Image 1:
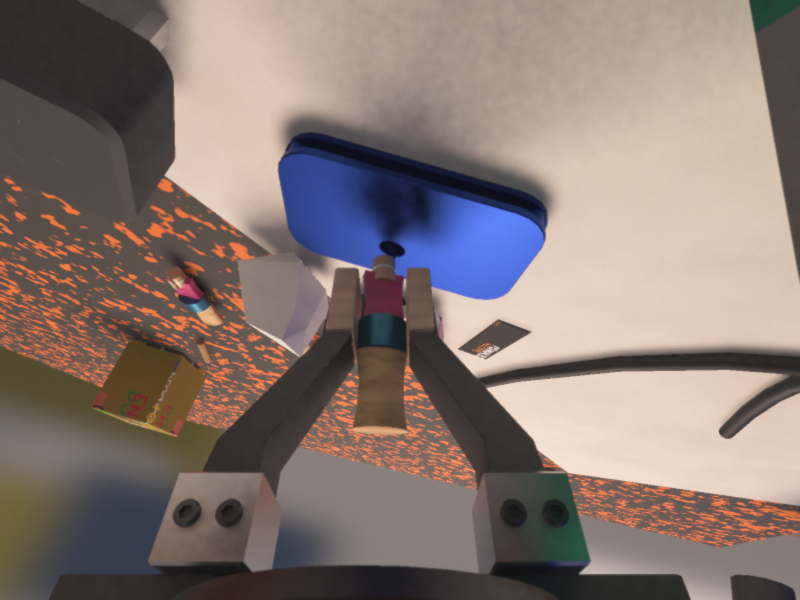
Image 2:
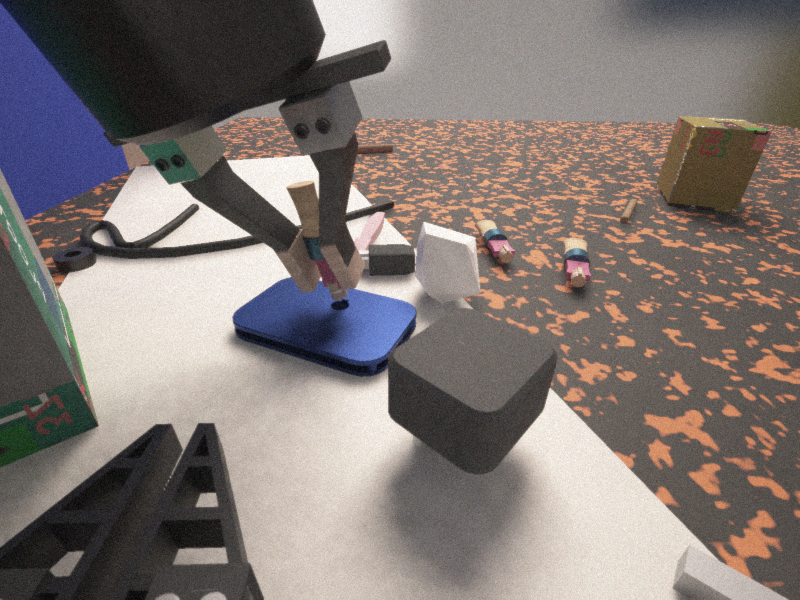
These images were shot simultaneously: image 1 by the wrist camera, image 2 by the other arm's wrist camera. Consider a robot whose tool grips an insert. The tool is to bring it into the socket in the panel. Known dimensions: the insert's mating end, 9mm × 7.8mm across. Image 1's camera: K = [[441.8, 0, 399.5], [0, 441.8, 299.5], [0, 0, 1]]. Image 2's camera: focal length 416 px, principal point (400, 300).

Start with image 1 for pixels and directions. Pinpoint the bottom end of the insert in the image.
(383, 261)
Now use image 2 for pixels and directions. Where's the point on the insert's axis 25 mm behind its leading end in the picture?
(323, 250)
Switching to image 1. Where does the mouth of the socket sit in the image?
(392, 249)
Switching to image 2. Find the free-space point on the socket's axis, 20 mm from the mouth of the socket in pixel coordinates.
(337, 269)
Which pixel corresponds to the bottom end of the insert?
(339, 296)
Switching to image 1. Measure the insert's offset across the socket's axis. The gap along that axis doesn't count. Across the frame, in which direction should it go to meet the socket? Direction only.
right
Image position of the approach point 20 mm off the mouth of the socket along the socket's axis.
(376, 298)
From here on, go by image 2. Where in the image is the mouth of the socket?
(339, 305)
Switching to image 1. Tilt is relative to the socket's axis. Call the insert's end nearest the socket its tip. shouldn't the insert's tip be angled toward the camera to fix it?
yes
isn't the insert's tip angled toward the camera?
no
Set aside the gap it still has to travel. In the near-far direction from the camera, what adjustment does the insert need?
Move it farther from the camera.
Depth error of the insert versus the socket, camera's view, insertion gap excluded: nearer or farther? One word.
nearer
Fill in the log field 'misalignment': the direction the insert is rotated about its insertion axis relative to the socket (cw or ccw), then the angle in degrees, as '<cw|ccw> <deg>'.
cw 9
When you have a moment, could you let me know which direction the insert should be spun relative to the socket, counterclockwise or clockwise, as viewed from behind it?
Counterclockwise
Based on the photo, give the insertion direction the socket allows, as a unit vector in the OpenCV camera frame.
[0.25, -0.86, 0.45]
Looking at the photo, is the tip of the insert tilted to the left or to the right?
To the left.
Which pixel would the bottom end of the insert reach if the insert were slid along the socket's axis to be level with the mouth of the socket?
(388, 246)
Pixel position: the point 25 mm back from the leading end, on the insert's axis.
(382, 327)
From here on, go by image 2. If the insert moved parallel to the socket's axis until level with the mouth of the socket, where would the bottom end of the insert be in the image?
(340, 307)
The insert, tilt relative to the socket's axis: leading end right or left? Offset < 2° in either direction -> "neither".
Right
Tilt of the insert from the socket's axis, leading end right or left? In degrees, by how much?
Right, 14°
